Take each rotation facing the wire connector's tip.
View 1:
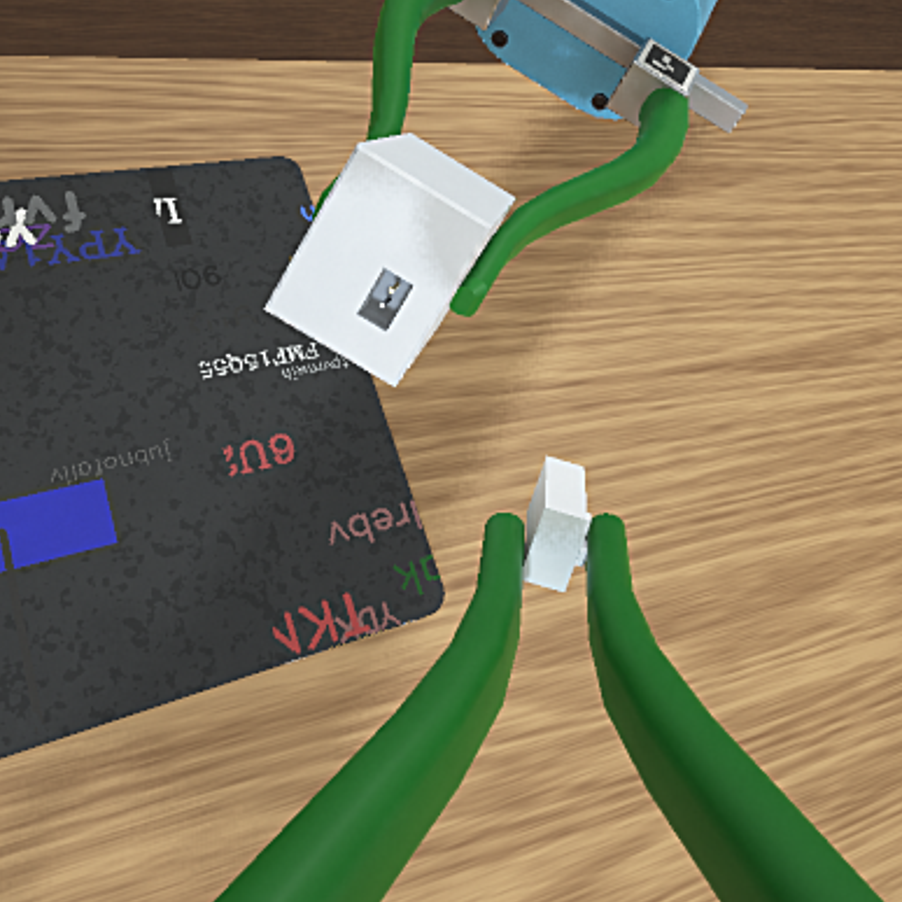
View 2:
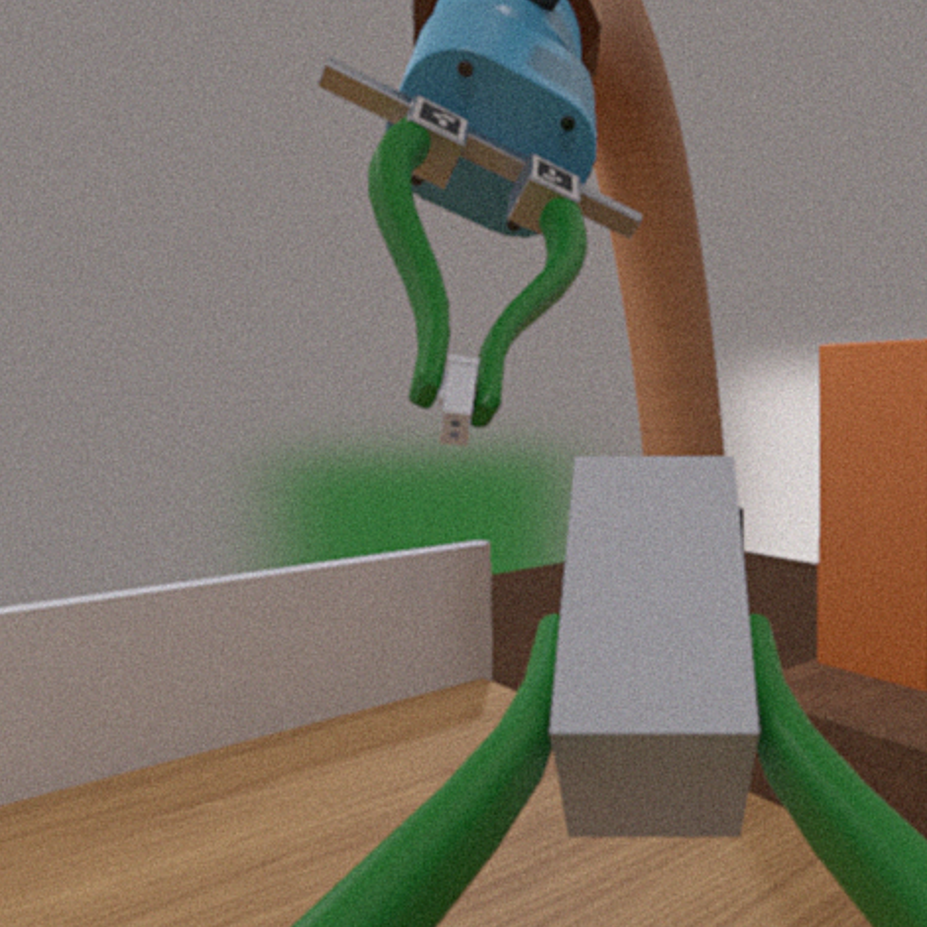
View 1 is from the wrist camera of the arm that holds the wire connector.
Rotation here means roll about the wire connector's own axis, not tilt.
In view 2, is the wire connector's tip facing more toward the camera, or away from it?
Toward

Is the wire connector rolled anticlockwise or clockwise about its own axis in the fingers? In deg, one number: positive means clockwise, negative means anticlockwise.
-18

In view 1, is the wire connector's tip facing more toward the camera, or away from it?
Away

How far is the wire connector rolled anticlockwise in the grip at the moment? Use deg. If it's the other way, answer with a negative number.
+18
